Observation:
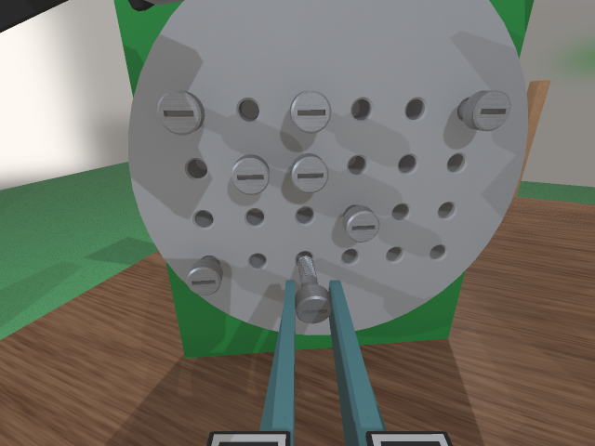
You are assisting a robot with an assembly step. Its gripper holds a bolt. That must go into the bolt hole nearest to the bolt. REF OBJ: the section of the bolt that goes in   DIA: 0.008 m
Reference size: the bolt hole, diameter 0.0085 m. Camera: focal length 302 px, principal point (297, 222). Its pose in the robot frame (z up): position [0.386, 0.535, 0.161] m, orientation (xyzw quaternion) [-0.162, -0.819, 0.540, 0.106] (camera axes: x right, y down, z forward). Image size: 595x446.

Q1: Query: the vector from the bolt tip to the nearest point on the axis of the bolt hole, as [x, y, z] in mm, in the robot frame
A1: [0.0, 0.0, -0.2]
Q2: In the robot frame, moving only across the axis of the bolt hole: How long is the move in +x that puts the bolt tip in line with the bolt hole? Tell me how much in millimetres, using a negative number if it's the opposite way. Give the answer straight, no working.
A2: 0.0
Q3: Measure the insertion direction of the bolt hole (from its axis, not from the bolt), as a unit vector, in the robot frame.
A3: [-0.29, -0.96, 0.00]
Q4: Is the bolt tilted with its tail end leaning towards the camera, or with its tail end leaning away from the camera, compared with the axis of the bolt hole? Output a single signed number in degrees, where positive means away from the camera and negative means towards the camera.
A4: 5.3
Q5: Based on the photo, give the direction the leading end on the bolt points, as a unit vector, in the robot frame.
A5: [-0.30, -0.95, 0.10]
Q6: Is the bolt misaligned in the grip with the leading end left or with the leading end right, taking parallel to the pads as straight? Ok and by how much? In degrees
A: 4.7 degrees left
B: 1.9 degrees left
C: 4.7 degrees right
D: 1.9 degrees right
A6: A
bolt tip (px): (305, 261)
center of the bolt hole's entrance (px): (304, 259)
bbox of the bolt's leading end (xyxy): [298, 255, 313, 268]
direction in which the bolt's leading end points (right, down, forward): [-0.08, -0.48, 0.87]
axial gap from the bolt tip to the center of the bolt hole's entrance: 2.5 mm
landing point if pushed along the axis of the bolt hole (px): (304, 259)
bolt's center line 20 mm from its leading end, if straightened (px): (310, 284)
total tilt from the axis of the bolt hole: 5.6 degrees
